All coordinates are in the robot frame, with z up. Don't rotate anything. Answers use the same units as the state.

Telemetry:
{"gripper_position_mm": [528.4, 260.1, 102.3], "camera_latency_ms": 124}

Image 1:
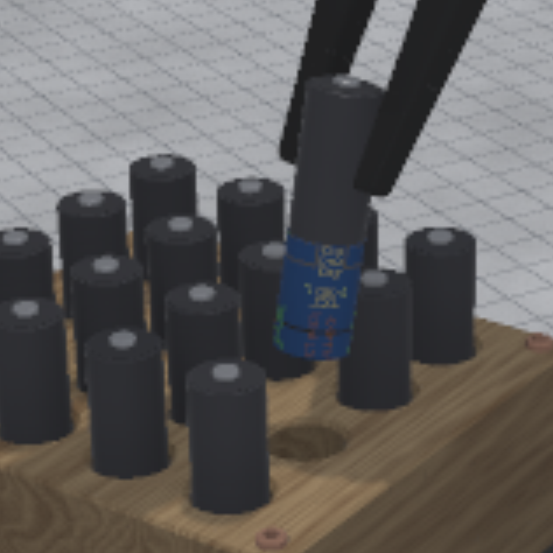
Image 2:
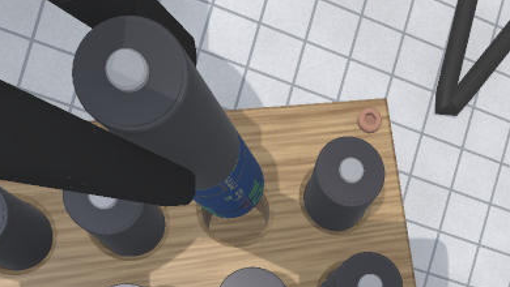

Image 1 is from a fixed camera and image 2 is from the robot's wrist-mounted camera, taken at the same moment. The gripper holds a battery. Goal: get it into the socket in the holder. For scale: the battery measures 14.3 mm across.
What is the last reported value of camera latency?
124 ms
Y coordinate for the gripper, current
260.1 mm
